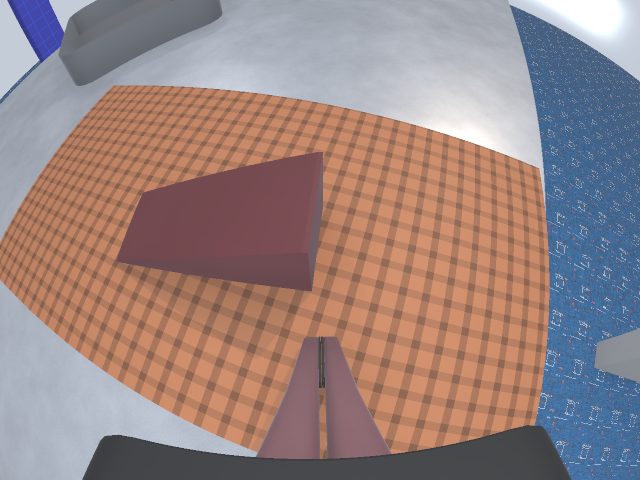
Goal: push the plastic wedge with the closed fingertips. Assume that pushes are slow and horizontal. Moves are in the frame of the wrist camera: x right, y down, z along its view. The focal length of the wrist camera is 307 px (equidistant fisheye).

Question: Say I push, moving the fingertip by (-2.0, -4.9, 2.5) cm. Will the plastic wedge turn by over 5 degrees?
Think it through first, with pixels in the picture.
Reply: The push goes from (320, 339) to (281, 230).
In the picture, it goes mostly up.
The center of mass is at (234, 225). Projected to the push's height, it's at (239, 235).
The push's line passes right of the center of mass.
Pushing up, right of the center of mass, turns it counterclockwise.
Answer: Yes.

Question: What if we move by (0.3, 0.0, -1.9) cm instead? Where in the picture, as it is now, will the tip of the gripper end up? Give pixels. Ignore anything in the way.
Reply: (327, 354)

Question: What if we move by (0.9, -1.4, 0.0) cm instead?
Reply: (341, 309)

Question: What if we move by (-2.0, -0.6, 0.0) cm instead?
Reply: (276, 326)
